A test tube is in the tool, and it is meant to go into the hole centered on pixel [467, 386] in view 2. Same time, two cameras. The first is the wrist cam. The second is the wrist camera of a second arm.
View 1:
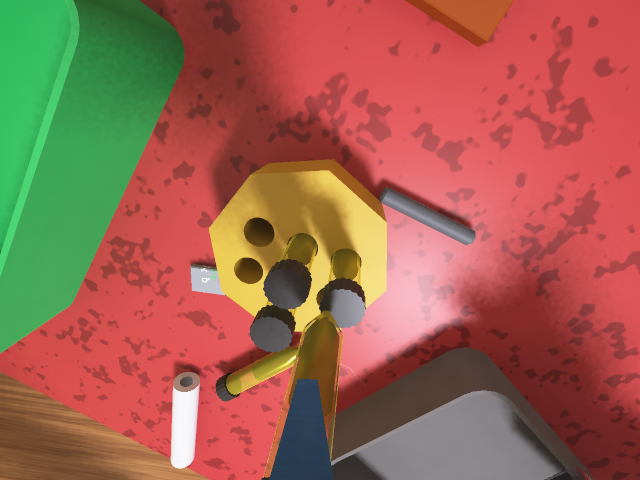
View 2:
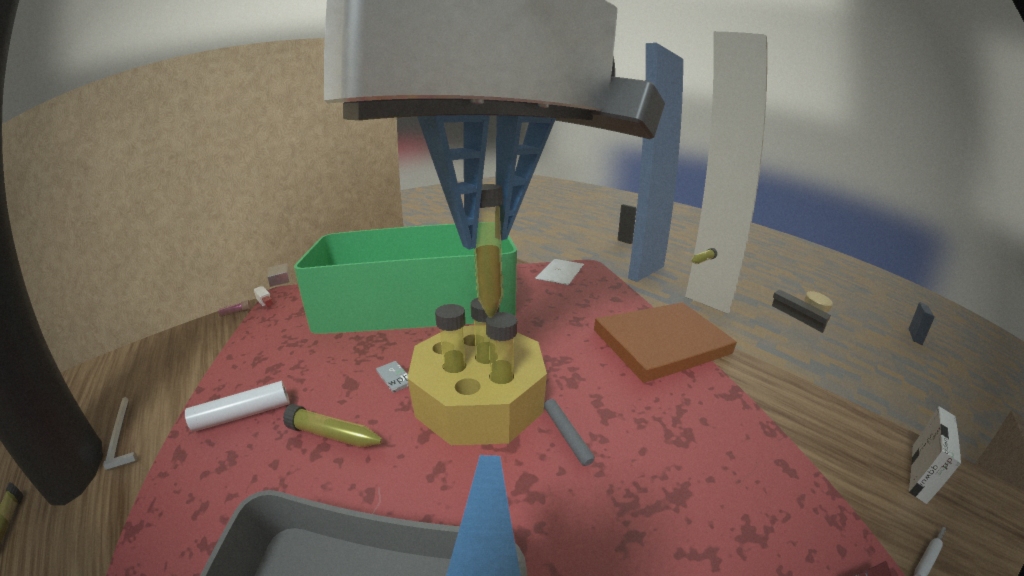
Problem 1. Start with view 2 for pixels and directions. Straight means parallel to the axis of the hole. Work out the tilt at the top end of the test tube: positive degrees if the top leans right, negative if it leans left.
-2°
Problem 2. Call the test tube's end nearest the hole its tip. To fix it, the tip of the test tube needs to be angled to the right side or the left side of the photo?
It needs to be angled to the left side.
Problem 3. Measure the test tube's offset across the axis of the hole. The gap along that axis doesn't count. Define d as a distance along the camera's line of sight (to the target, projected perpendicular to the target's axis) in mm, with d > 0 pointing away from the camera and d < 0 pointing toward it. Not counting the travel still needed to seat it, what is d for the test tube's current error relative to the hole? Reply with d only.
10.0
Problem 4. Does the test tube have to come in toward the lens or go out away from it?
in
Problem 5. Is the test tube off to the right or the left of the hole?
It's off to the right.
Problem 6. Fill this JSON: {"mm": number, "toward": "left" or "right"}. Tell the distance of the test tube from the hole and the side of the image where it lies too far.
{"mm": 13.4, "toward": "right"}
